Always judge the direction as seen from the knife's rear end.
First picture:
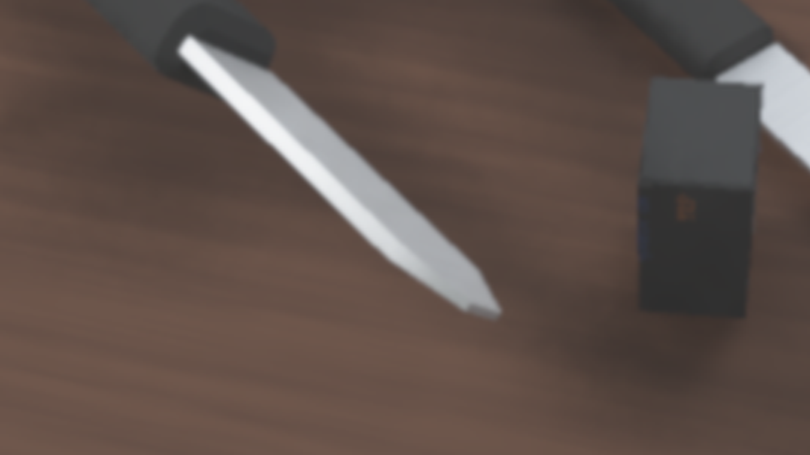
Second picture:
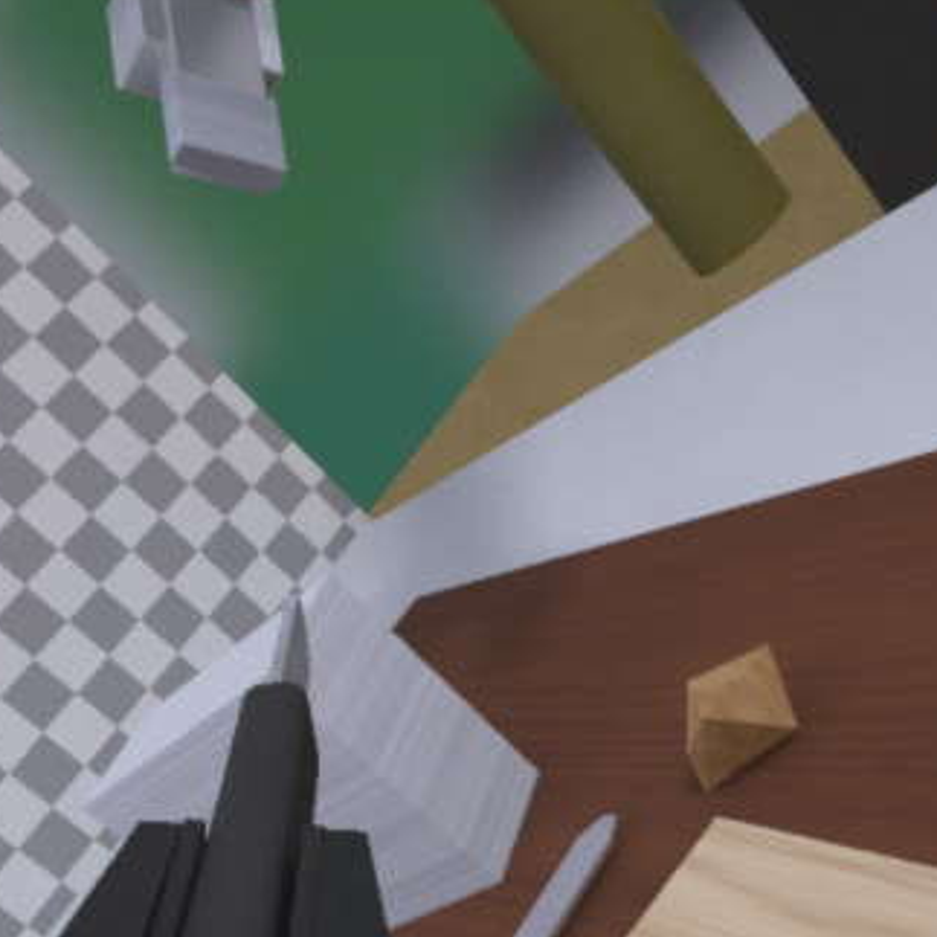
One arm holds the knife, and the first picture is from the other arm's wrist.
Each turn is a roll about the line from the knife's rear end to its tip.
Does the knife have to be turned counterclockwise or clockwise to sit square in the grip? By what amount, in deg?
clockwise, 11 degrees
